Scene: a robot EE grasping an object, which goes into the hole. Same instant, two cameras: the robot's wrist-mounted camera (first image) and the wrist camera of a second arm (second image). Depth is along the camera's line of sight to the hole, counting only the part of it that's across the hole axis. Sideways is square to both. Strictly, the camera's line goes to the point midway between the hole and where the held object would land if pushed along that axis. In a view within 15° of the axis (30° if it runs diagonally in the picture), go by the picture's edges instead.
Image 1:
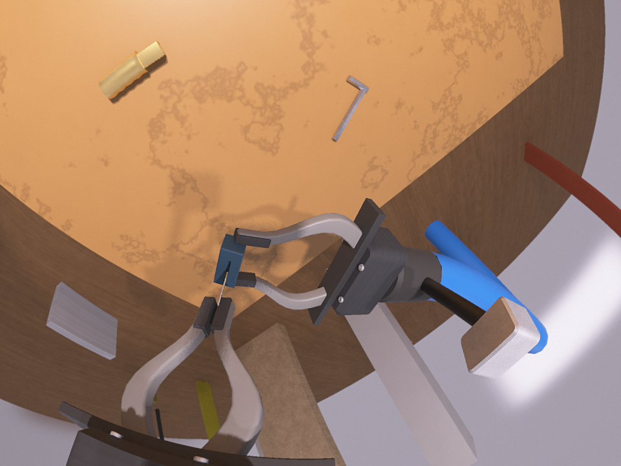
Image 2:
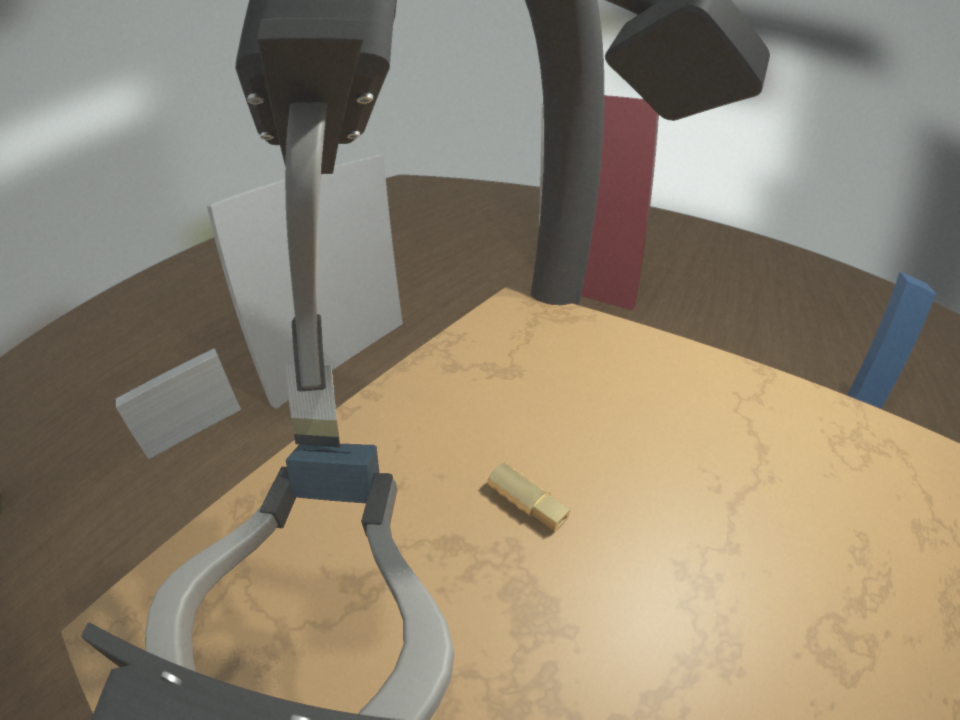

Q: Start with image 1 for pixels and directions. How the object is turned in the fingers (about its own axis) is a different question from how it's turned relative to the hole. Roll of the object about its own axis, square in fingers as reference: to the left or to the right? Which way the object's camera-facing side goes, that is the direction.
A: Right
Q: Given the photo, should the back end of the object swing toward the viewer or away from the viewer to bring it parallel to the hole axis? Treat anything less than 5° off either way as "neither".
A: neither
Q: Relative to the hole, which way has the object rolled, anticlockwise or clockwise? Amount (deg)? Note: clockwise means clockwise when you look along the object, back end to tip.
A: 1° clockwise
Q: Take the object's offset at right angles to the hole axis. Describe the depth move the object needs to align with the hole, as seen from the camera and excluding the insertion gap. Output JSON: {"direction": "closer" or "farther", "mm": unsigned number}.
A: {"direction": "closer", "mm": 3.0}
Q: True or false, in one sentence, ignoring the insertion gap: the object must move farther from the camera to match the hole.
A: False, it must not move farther from the camera.
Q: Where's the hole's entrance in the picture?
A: [227, 271]
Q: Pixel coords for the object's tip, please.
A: [226, 277]
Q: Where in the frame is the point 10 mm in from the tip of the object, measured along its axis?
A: [223, 288]
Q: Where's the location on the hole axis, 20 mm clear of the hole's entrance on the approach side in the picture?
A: [220, 294]
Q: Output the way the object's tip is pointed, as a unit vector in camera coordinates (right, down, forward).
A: [-0.06, -0.53, 0.85]
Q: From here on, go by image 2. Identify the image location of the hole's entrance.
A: [326, 450]
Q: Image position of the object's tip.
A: [317, 445]
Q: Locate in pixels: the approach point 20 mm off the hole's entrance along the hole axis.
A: [318, 396]
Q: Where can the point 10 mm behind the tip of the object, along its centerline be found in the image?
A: [313, 418]
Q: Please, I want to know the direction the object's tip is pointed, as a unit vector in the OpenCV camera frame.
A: [-0.01, 0.97, 0.25]
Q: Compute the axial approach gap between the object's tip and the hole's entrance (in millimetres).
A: 2.1
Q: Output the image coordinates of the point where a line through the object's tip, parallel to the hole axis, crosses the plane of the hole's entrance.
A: [318, 450]
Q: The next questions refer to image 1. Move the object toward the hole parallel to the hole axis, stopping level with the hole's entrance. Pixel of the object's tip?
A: [226, 275]
